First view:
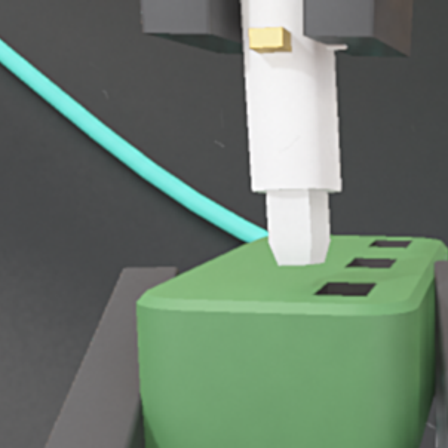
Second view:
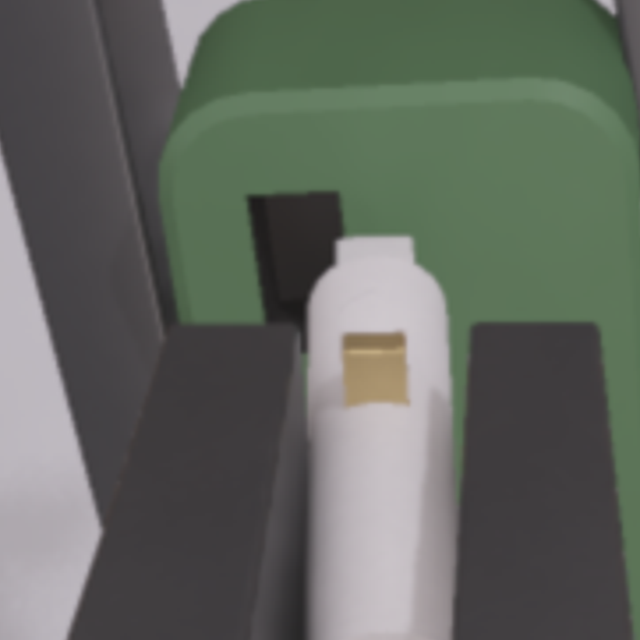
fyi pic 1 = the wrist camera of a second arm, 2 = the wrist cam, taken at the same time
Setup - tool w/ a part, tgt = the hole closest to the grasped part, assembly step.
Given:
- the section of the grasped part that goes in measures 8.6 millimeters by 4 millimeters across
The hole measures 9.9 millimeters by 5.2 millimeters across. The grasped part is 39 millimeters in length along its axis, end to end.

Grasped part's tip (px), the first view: (301, 263)
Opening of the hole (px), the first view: (346, 288)
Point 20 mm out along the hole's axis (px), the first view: (345, 78)
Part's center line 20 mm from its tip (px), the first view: (290, 53)
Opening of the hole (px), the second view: (303, 274)
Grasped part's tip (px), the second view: (379, 288)
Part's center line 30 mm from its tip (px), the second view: (386, 618)
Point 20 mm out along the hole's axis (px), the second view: (272, 448)
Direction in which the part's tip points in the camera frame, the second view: [-0.10, -0.65, 0.75]
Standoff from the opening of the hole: 2.4 mm
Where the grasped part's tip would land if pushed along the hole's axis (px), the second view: (381, 270)
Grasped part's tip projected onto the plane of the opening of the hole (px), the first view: (302, 287)
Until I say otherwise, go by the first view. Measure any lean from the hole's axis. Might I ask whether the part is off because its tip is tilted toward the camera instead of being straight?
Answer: Yes
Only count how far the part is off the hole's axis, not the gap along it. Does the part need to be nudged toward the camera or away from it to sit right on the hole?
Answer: Toward it
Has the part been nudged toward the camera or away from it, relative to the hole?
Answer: Away from it
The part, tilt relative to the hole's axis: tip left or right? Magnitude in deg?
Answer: Right, 2 degrees
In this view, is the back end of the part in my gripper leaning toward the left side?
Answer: Yes
